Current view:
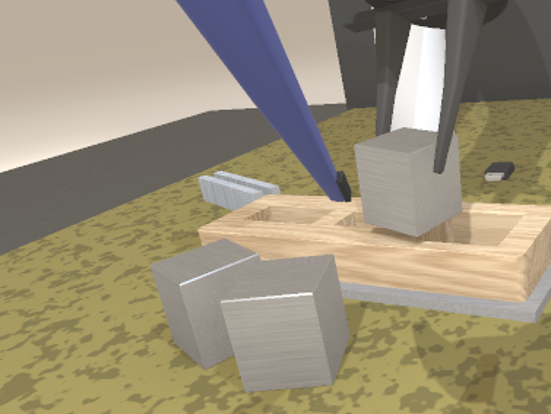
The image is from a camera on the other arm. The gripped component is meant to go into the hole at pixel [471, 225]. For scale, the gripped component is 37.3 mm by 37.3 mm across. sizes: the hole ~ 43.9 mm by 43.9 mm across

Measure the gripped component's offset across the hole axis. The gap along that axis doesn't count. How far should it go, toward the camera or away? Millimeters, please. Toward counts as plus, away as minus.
+5 mm
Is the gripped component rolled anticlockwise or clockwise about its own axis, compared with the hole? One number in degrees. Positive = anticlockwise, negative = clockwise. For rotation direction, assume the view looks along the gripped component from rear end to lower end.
-13
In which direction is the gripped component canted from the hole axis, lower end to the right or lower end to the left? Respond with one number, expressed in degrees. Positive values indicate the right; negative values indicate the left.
-3
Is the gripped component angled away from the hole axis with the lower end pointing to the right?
No
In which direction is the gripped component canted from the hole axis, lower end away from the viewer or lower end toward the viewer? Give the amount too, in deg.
3° away
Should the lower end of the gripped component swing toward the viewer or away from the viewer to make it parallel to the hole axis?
Toward
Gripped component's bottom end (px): (413, 217)
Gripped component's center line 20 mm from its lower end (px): (410, 182)
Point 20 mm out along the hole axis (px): (467, 190)
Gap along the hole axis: 7 mm
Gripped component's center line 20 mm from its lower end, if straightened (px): (408, 182)
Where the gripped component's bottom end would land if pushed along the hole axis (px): (415, 229)
